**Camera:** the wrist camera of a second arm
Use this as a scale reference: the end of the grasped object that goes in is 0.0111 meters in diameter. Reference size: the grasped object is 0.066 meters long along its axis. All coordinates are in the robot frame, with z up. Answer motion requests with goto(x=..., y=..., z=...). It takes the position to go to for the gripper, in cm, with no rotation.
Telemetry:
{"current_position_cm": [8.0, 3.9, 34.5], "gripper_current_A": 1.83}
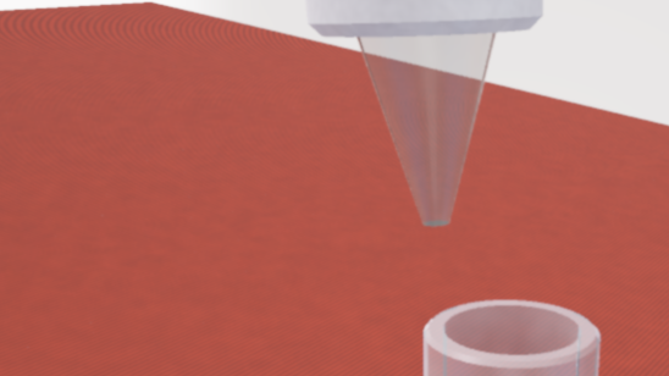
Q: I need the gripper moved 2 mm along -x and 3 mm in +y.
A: goto(x=7.8, y=4.2, z=34.5)
